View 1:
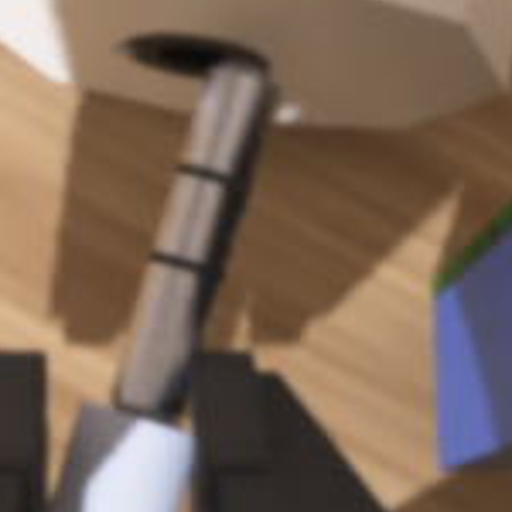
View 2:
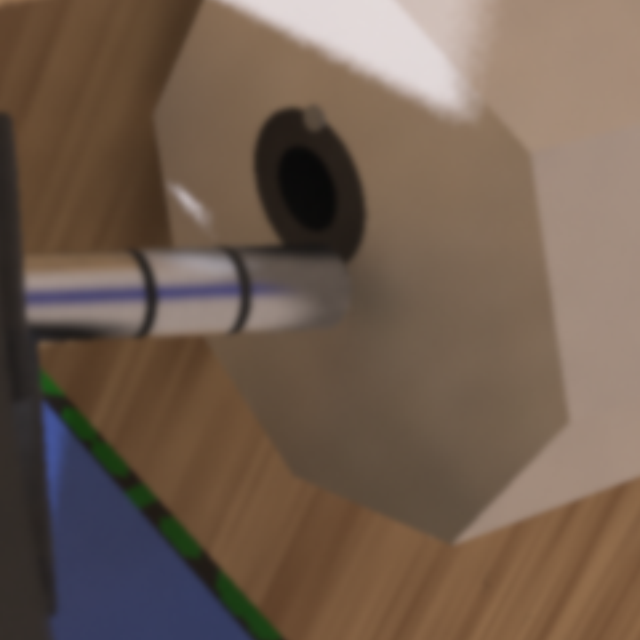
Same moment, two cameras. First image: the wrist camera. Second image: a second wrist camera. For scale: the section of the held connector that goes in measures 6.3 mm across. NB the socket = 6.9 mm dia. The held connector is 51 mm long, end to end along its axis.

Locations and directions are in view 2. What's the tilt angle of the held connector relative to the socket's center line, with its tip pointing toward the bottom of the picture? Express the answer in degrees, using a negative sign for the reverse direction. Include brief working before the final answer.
Tip at [333, 285]
20 mm back along its center line: [91, 295]
If it were straight, that would be at [103, 351]
The difference has a component of 57.6 px toward the top of the picture
At about 14.53 px/mm, that's 57.6 / 14.53 = 4.0 mm
Its rear end leans asin(4.0 / 20) = 12° that way, so its tip points toward the bottom of the picture
Final answer: 12

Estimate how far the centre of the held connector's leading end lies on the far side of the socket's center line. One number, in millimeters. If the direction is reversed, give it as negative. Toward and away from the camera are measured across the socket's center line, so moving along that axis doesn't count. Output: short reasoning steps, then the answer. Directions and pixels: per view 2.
View 2: tip at [333, 285], socket at [307, 188]
View 1: tip at [248, 69], socket at [196, 57]
Let g be the gap along the axis, d the offset away from view 2's camera, and s the offset downward in view 2
s ≈ 7.5 mm
In view 2 it looks 0.4 mm out along the axis: 0.81 g + 0.59 d - 0.02 s = 0.4
In view 1 it looks 4.4 mm across the axis (right is positive): 0.64 d + 0.77 s = 4.4
Solving: g = 2.2 mm, d = -2.1 mm
Final answer: -2.1
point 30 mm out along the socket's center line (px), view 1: [146, 402]
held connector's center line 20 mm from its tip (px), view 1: [177, 302]
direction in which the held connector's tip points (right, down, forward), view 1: [0.29, -0.96, -0.03]
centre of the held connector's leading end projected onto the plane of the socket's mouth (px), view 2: [357, 278]
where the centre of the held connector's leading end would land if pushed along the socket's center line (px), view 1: [252, 43]

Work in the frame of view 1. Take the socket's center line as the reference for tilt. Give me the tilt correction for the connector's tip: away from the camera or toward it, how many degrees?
Away from the camera, 7°

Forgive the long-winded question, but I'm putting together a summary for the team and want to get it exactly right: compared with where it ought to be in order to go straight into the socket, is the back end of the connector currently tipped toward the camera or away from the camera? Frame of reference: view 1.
Away
